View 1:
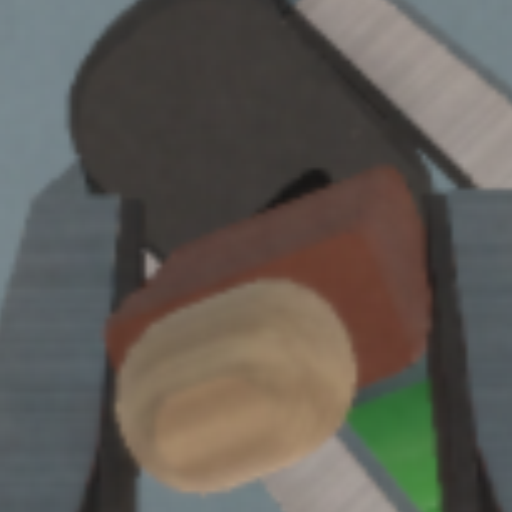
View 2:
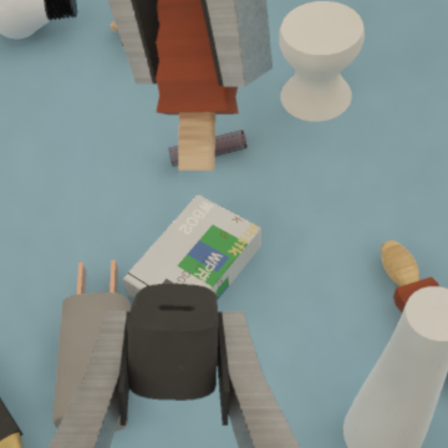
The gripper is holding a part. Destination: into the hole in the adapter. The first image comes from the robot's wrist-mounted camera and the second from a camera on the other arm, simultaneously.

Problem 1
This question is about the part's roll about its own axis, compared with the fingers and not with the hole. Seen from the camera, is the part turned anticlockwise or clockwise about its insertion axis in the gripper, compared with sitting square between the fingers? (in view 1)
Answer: Anticlockwise
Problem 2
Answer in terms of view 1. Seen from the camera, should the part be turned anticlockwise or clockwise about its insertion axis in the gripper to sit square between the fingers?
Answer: Clockwise
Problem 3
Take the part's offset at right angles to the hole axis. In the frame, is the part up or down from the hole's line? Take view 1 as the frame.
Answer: It's up from the line in the frame.
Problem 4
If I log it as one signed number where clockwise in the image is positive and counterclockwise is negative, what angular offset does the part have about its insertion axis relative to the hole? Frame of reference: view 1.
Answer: 18.7°
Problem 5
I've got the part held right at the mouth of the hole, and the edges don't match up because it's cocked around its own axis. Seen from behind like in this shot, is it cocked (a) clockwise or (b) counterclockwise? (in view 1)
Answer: a
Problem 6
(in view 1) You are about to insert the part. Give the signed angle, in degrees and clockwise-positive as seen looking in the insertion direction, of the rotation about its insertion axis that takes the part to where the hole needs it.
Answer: -18.7°
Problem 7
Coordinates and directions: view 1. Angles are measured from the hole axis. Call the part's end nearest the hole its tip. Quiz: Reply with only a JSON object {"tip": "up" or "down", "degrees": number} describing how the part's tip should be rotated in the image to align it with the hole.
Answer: {"tip": "up", "degrees": 4.4}
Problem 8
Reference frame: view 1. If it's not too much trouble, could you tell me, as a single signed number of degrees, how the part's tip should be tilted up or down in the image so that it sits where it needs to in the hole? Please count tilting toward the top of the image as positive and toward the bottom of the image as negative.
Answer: +4.4°
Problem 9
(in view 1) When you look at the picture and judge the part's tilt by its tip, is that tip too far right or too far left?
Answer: The tip is too far right.
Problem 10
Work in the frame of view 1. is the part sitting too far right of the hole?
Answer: yes
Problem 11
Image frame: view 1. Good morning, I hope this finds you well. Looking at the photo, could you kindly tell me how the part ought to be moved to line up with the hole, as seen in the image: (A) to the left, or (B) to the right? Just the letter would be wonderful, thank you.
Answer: A
